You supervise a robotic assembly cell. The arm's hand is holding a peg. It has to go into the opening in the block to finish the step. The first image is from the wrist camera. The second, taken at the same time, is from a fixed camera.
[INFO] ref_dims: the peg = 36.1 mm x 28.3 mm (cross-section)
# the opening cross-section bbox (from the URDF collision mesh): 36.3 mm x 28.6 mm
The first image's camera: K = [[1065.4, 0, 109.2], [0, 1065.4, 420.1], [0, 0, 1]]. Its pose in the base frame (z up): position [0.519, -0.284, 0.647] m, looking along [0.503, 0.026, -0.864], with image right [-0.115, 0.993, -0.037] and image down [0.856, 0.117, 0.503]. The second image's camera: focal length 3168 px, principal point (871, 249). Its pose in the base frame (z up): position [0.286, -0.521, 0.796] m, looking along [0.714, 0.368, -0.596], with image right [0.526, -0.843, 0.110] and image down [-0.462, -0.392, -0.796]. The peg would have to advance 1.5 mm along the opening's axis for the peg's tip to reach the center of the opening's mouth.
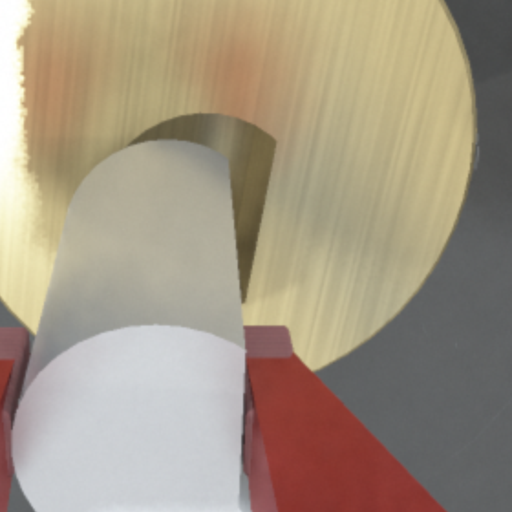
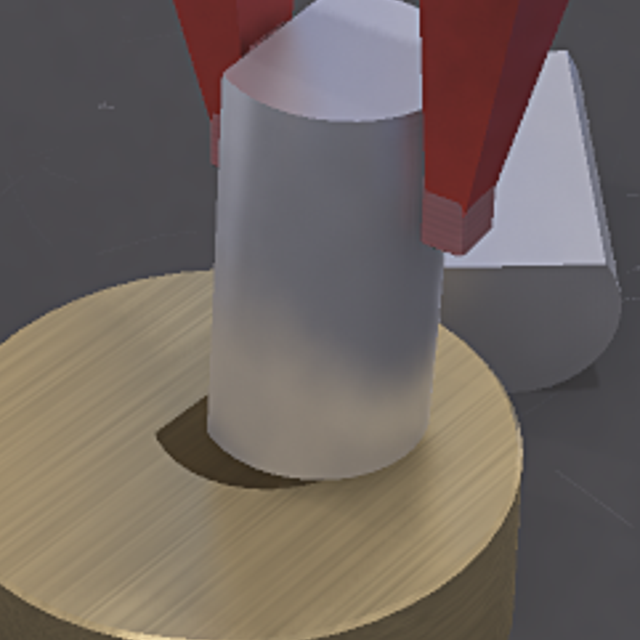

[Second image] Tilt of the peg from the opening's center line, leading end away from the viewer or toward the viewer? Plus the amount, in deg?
1° toward
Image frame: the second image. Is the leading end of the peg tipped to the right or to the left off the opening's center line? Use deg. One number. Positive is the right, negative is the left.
-3
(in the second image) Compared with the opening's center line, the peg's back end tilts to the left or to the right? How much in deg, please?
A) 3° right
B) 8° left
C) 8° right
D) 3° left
A
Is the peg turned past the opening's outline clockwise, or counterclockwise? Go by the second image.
counterclockwise
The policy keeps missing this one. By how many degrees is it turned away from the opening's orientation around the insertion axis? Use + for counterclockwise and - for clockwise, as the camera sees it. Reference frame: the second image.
8°
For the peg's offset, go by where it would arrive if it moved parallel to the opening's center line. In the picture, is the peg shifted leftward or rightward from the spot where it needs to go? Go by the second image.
It's shifted rightward.
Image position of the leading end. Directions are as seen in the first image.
(166, 240)
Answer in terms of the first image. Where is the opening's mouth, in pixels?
(201, 217)
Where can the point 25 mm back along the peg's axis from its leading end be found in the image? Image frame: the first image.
(163, 305)
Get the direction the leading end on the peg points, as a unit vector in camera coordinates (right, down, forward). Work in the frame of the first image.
[0.06, -0.54, 0.84]
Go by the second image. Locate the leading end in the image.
(315, 406)
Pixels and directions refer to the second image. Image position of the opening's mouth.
(269, 413)
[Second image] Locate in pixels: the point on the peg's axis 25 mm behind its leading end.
(323, 278)
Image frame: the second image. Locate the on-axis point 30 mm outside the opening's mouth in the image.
(268, 262)
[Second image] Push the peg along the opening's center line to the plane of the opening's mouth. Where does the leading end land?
(315, 413)
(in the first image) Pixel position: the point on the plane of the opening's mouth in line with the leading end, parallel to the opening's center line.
(166, 237)
